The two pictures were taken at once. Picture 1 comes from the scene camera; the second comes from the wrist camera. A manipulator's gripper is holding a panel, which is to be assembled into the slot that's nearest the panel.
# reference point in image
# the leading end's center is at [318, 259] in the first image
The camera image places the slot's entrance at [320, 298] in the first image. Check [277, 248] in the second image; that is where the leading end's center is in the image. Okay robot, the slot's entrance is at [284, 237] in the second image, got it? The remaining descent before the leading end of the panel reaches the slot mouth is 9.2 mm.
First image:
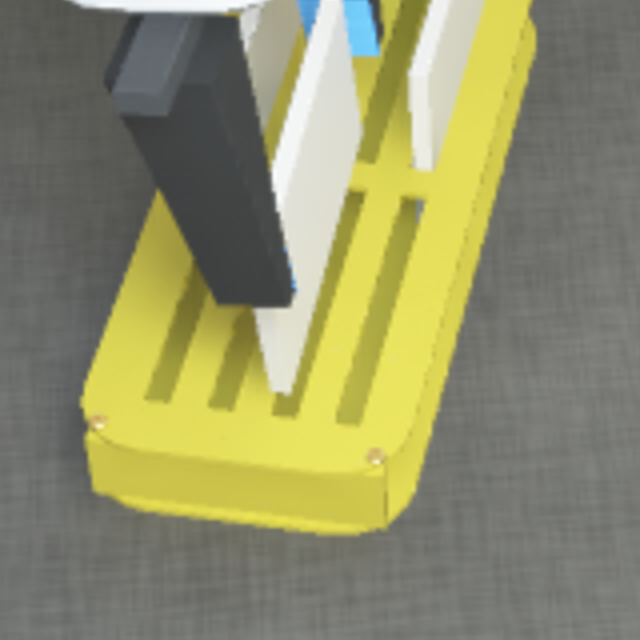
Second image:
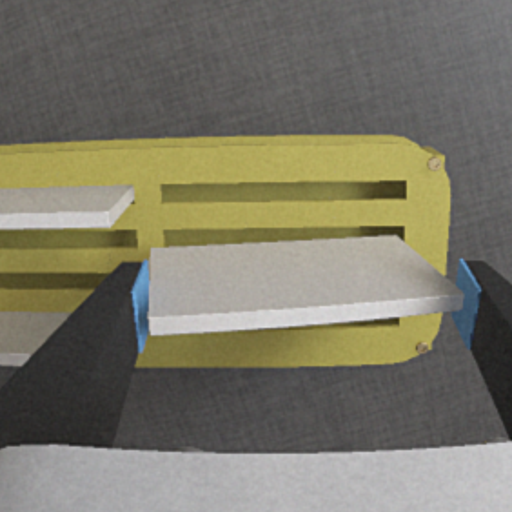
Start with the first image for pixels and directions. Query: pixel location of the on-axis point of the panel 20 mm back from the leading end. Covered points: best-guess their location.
[307, 200]

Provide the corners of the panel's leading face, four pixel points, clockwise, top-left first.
[344, 130], [362, 133], [290, 394], [271, 392]

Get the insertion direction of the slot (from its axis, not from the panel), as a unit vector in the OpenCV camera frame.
[0.00, 0.65, 0.76]

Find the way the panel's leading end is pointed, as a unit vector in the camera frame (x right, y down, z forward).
[0.03, 0.52, 0.85]

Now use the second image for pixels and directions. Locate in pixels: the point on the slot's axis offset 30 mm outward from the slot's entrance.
[287, 274]

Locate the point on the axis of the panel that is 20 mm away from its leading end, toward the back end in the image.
[292, 275]

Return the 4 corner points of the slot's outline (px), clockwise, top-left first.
[162, 229], [405, 225], [404, 244], [163, 248]

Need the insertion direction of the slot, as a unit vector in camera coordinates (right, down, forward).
[0.00, -0.27, 0.96]

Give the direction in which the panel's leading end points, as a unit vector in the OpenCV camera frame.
[-0.17, -0.27, 0.95]

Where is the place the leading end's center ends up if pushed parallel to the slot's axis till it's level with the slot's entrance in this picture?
[277, 238]

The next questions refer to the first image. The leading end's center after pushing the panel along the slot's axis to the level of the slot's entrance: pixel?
[320, 290]

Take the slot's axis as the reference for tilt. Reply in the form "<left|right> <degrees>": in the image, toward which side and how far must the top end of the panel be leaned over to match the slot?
right 3

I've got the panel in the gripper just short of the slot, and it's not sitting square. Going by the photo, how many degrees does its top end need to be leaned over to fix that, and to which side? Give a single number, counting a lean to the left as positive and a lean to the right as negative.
-3°

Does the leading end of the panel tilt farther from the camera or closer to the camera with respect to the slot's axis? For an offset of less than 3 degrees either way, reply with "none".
farther

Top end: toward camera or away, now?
toward

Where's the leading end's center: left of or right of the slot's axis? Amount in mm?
0.2 mm right

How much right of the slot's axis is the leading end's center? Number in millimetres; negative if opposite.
0.2

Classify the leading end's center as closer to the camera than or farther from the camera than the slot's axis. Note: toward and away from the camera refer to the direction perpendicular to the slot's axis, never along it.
farther

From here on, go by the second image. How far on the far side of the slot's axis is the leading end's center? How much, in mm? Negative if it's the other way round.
0.3
